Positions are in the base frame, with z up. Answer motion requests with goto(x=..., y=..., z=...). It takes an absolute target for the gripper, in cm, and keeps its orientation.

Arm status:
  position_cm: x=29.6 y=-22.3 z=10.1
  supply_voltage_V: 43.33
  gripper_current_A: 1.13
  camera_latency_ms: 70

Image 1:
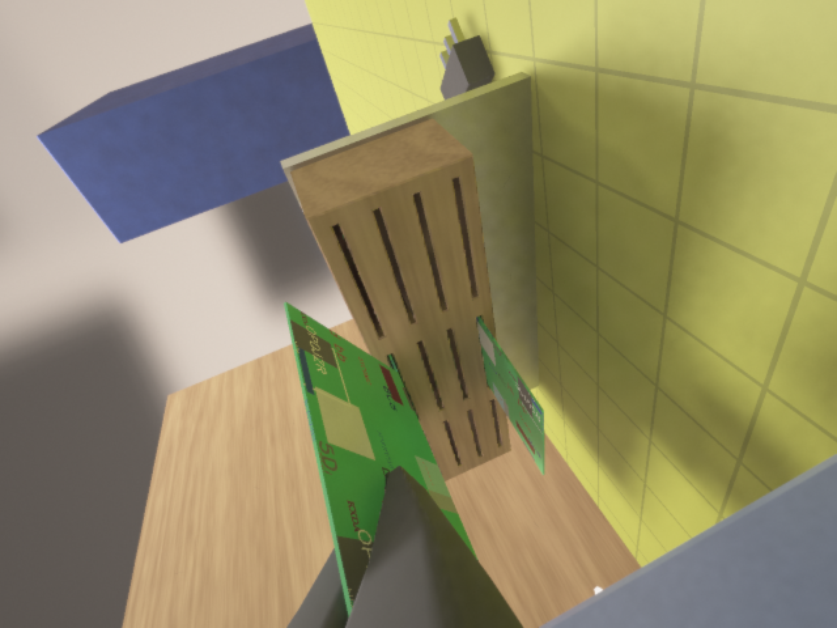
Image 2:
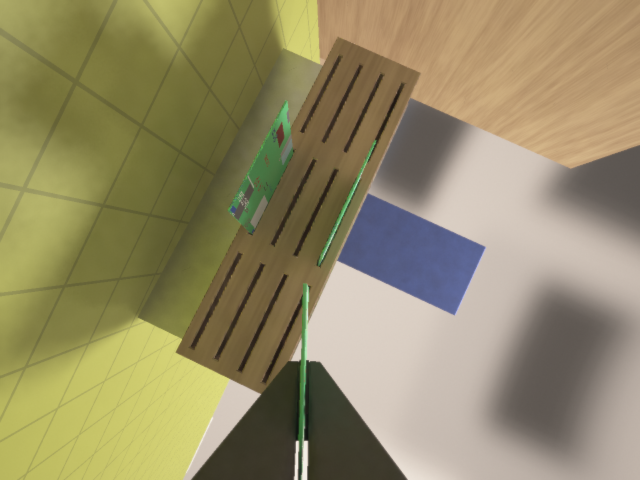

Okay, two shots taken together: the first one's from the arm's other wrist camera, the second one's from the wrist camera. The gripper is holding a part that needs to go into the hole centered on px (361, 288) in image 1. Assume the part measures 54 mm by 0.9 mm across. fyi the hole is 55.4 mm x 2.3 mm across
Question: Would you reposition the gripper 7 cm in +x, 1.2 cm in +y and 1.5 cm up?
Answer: goto(x=36.6, y=-21.1, z=11.6)
